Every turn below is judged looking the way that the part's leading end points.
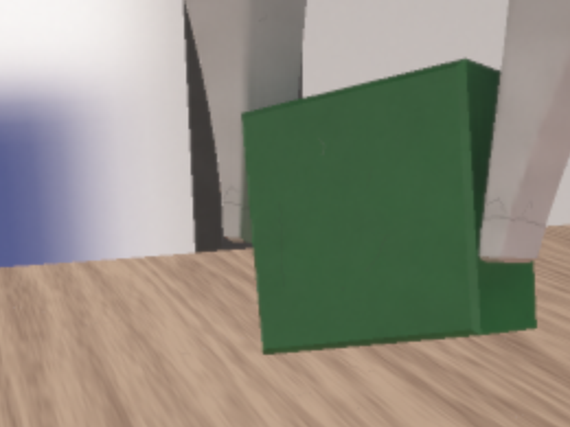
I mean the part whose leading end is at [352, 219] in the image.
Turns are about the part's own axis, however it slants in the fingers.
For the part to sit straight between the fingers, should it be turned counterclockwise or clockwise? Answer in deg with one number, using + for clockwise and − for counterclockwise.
-11

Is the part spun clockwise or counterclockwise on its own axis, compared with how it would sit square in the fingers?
Clockwise
